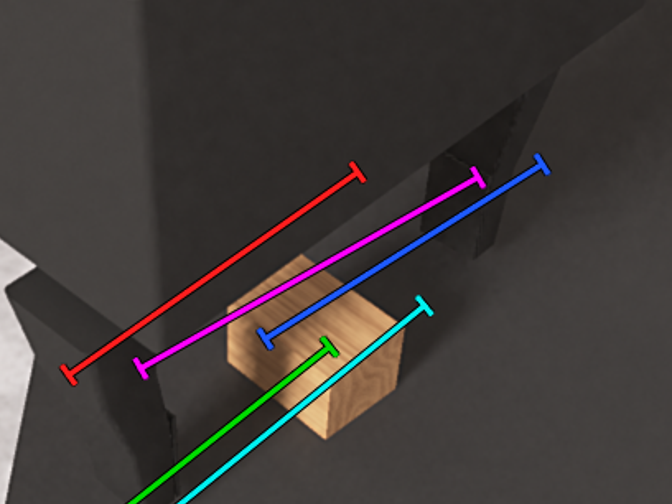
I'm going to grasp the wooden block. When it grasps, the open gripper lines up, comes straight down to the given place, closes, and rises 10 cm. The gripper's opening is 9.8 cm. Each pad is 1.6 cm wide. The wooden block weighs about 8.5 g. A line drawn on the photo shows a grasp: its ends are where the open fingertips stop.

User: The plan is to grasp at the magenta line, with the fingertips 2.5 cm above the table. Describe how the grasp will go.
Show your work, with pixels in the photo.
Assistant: Open fingertips: [140, 368] and [478, 177]
Way in: clear.
Between the pads: nothing. They close 0.5 cm short of it.
Answer: The fingers miss it, and close on air.
